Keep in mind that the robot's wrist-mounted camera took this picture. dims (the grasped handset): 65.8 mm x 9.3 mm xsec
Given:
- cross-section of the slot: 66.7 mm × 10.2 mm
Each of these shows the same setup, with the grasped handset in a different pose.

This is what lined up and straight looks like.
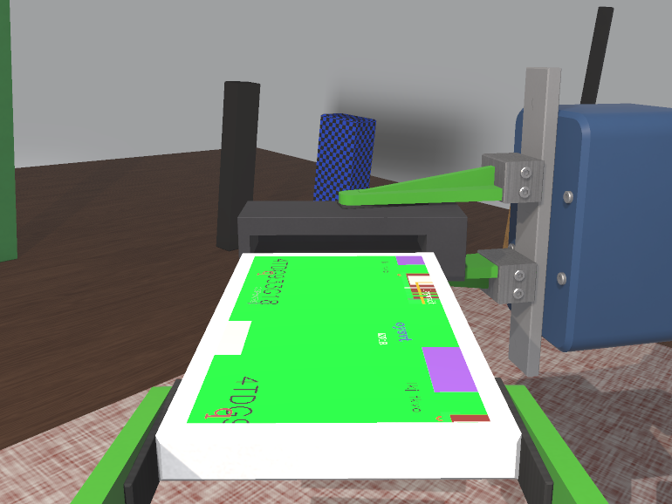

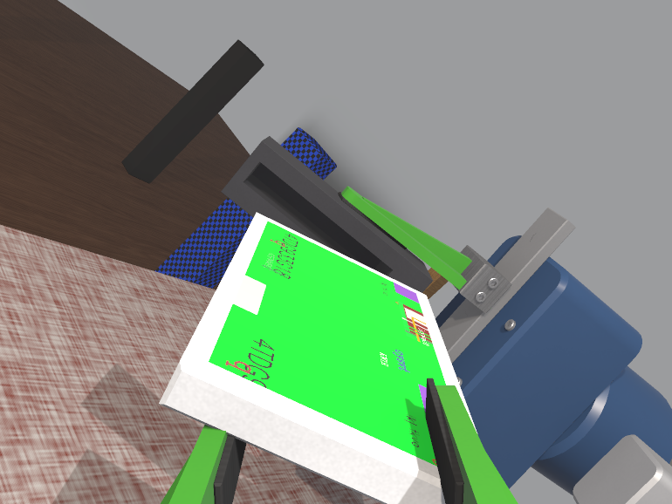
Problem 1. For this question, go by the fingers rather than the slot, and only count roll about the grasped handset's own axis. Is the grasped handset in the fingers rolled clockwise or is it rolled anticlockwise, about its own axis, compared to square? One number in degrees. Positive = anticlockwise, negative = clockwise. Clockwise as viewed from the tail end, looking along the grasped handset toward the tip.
-27.2
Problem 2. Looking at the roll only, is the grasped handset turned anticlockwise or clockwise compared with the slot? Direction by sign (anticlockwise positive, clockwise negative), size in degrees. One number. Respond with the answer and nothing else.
12.7
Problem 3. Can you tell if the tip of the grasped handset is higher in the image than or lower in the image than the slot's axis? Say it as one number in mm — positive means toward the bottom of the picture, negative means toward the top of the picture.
7.9
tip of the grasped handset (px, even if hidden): (336, 264)
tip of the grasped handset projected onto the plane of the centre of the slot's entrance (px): (336, 246)
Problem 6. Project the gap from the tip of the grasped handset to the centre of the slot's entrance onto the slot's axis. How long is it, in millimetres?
Unclear when looking along the axis: roughly 14 to 41 mm. A side view would settle it.
